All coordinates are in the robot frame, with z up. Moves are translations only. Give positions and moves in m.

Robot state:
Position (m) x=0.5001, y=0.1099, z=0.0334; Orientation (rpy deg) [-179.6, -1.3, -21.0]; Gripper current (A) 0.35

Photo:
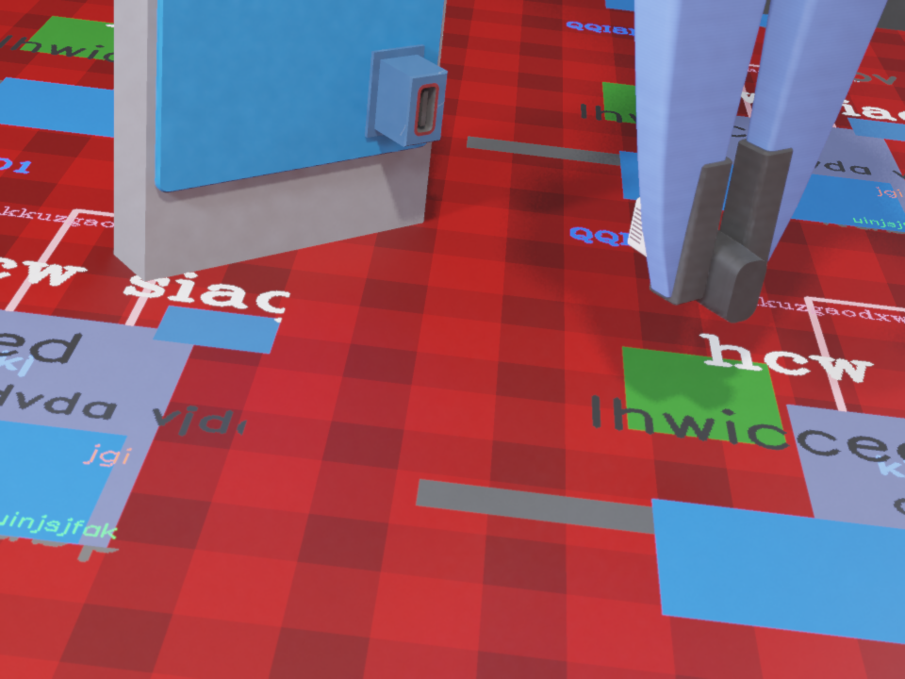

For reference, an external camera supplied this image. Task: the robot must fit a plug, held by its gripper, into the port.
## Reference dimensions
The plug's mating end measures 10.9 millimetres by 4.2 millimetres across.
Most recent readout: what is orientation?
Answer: [-179.6, -1.3, -21.0]
